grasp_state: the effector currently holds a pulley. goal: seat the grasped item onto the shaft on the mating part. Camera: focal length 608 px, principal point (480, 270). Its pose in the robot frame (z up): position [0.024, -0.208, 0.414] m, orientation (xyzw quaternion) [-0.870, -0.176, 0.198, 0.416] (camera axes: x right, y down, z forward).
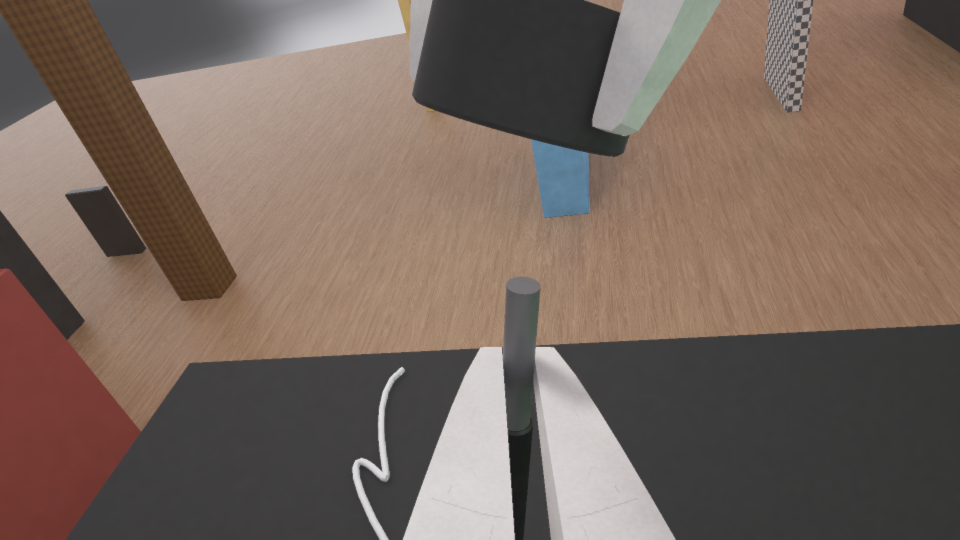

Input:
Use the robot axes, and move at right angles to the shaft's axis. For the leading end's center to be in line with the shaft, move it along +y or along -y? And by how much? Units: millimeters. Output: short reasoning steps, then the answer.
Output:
Move right ≈ 2.8 mm, along [0.89, 0.40, -0.21]
Move farther from the camera ≈ 1.8 mm, along [-0.43, 0.89, -0.13]
y: 2.8 × 0.4 + 1.8 × 0.89 = 2.7 mm
So: 2.7 mm +y
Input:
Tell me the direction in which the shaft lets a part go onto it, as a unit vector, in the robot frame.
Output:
[-0.13, -0.21, -0.97]
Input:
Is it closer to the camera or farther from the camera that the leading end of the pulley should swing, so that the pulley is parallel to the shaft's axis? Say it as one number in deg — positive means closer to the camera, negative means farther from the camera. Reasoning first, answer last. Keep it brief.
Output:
If it were straight, the pulley would be seen about 74° from end-on
It's seen about 87° from end-on
Its back end leans 87 - 74 = 13° farther from the camera, so its leading end points closer to the camera
So: -13
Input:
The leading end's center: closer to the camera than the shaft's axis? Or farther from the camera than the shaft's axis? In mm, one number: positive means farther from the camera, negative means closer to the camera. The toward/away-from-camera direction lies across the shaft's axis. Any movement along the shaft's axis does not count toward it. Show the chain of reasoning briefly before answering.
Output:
Leading end at (516, 127), shaft at (523, 285)
Gap along the axis ≈ 31.8 mm
Pushed straight on, it lands at (508, 289)
Its miss has a component of 4.6 px closer to the camera
Scale that way ≈ 2.62 px/mm
Offset = 4.6 / 2.62 = 1.8 mm
So: -1.8
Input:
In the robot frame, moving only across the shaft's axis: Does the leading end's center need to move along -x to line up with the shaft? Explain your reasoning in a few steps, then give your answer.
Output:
Move right ≈ 2.8 mm, along [0.89, 0.40, -0.21]
Move farther from the camera ≈ 1.8 mm, along [-0.43, 0.89, -0.13]
x: 2.8 × 0.89 + 1.8 × -0.43 = 1.7 mm
So: No
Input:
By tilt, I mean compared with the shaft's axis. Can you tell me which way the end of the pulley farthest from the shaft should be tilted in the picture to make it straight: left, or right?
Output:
Left
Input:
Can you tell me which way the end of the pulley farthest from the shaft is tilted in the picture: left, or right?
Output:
Right
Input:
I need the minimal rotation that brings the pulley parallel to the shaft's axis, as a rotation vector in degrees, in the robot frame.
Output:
[16, -6, -1]
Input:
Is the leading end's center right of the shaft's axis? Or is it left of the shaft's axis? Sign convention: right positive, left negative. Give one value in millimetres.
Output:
-2.8
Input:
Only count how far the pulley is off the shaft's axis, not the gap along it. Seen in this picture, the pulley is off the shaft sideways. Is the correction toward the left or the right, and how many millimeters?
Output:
Toward the right, 2.8 mm
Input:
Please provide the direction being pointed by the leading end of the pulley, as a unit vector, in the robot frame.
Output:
[-0.23, -0.47, -0.85]
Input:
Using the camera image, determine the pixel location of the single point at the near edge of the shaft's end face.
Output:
(523, 294)
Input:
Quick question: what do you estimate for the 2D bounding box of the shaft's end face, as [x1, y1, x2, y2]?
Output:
[506, 276, 540, 294]
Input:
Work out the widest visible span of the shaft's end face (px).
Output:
34
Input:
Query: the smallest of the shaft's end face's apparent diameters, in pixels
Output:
17
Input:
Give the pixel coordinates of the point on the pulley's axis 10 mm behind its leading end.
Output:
(533, 67)
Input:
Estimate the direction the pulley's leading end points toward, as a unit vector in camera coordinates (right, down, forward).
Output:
[-0.25, 0.92, 0.29]
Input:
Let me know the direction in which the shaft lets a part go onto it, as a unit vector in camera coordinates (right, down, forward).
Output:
[-0.02, 0.87, 0.49]
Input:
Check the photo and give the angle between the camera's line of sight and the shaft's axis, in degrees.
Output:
60
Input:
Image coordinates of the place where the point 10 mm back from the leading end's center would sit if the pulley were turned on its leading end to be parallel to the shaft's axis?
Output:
(519, 66)
